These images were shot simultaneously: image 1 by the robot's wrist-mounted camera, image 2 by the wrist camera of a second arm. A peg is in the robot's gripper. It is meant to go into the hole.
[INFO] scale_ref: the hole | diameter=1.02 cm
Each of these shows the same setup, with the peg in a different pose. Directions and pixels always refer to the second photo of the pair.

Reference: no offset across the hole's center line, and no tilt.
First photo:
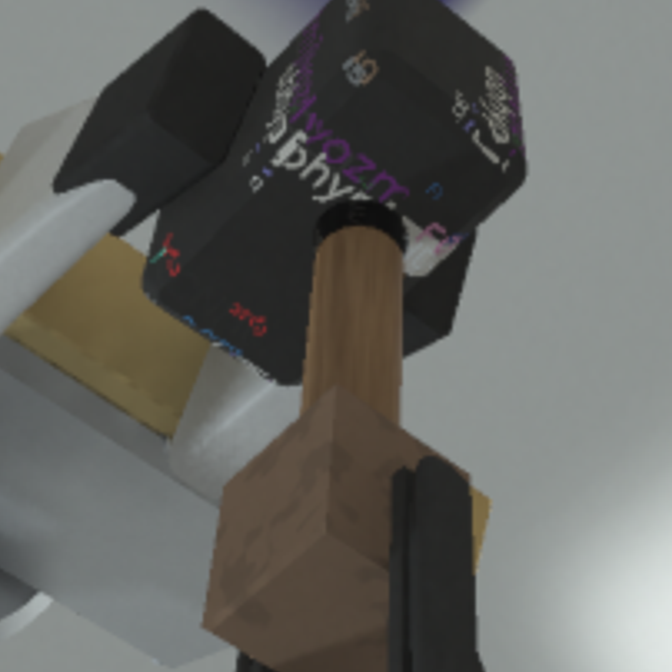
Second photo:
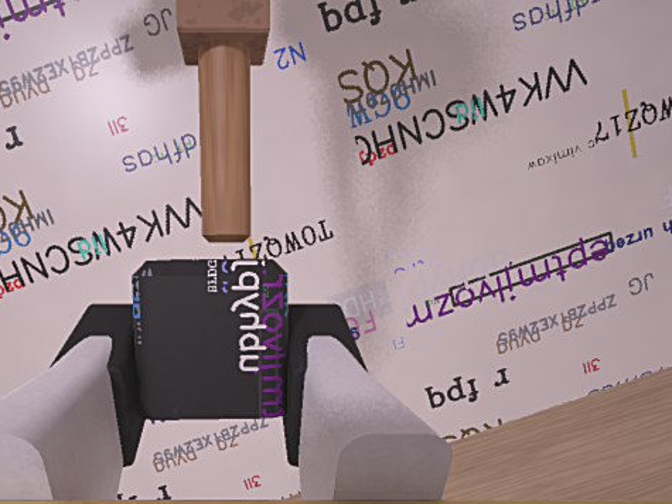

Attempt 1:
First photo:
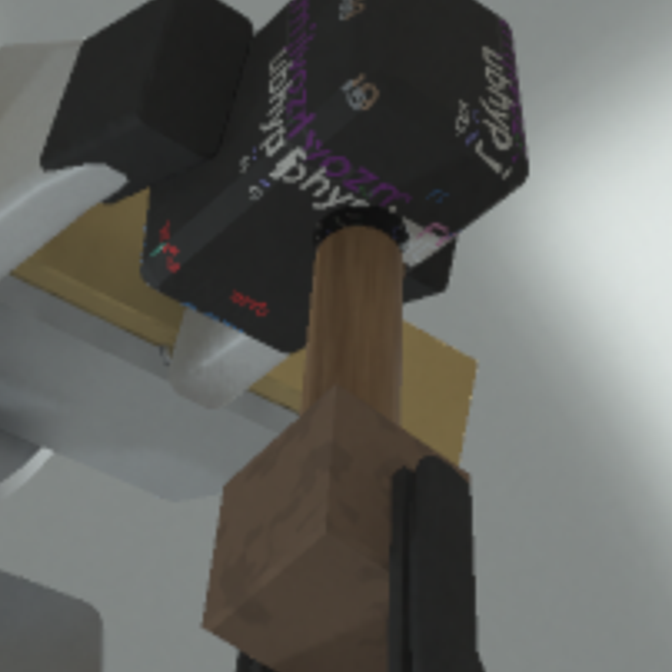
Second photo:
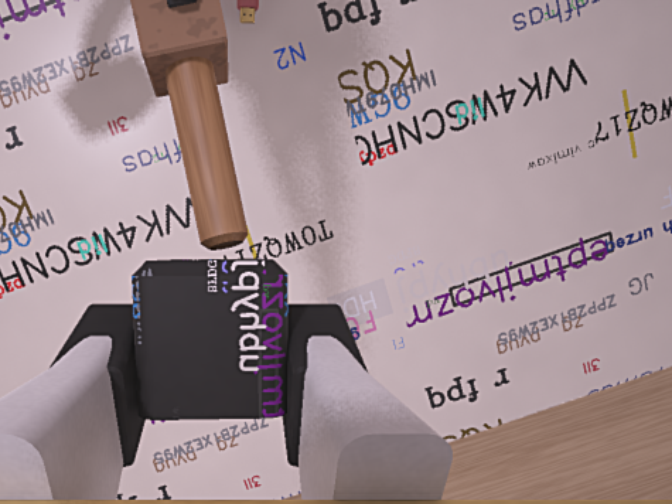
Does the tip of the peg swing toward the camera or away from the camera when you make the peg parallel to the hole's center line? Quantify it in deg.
Away, 9°
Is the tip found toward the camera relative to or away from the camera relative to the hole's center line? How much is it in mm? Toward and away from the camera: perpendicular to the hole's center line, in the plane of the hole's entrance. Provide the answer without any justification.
Toward, 0.1 mm
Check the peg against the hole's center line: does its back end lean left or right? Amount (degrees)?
Left, 11°
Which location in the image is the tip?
[225, 245]
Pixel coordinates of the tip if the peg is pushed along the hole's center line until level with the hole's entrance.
[226, 259]
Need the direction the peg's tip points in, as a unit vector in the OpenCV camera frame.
[0.21, 0.98, 0.01]

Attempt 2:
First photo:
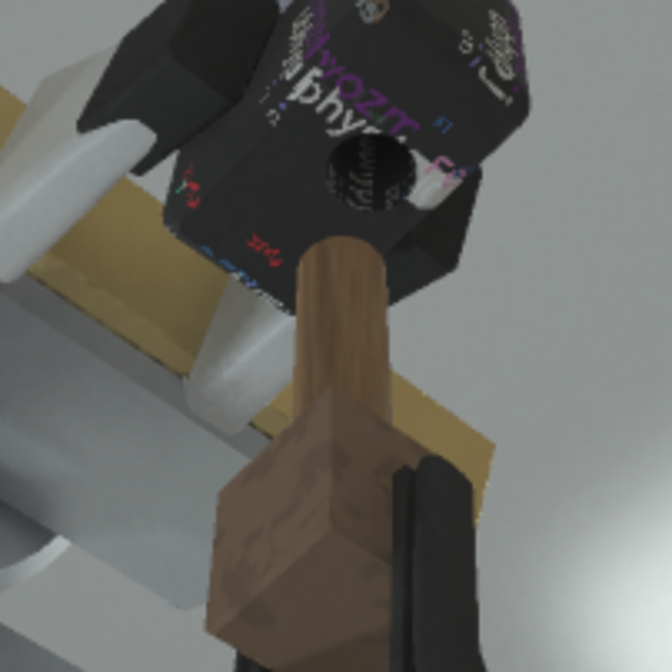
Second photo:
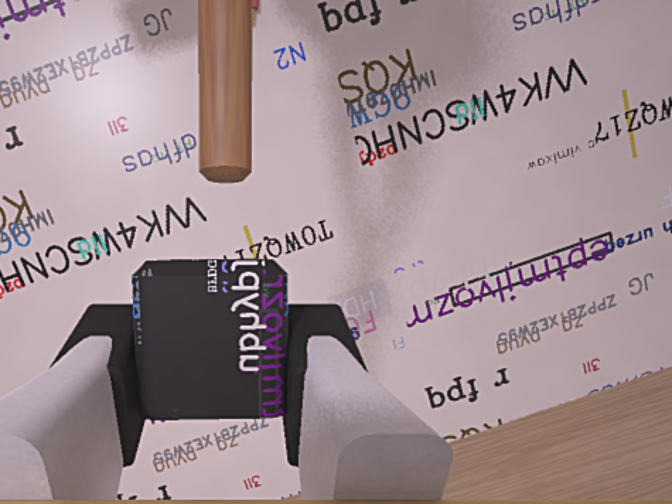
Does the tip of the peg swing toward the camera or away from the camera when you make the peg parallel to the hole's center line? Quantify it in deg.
Away, 3°
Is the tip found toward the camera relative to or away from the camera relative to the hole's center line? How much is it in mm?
Toward, 4.2 mm
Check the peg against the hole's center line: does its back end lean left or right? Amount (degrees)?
Right, 1°
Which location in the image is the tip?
[225, 179]
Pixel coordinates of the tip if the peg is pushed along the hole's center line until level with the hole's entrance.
[226, 259]
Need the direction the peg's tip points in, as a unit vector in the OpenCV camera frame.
[0.00, 0.99, 0.12]

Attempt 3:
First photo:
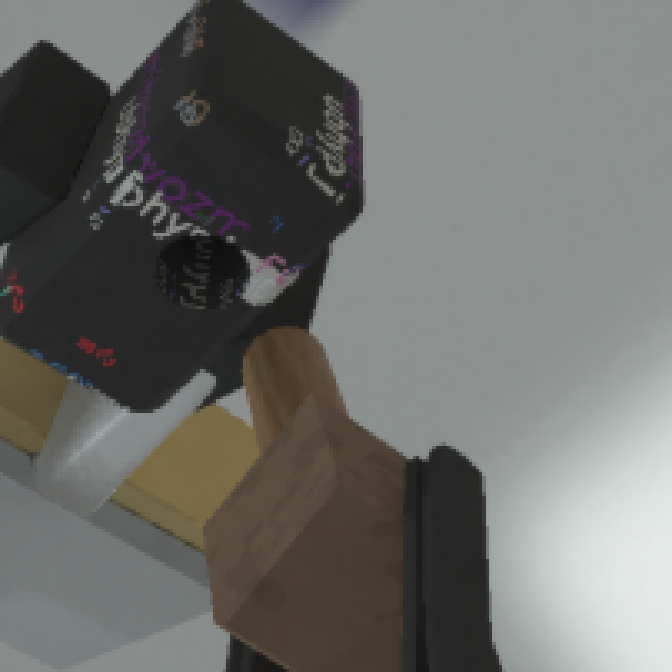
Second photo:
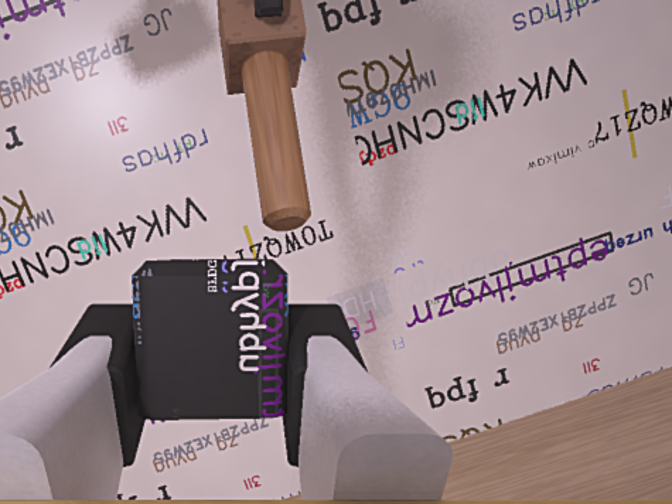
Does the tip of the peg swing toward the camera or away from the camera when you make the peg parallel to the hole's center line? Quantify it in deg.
Away, 19°
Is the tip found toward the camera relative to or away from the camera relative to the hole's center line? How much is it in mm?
Away, 0.6 mm
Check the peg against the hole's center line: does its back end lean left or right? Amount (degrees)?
Left, 7°
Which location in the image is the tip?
[287, 224]
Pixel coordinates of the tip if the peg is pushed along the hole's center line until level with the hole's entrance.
[287, 258]
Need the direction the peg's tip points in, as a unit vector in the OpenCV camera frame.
[0.12, 0.98, -0.17]
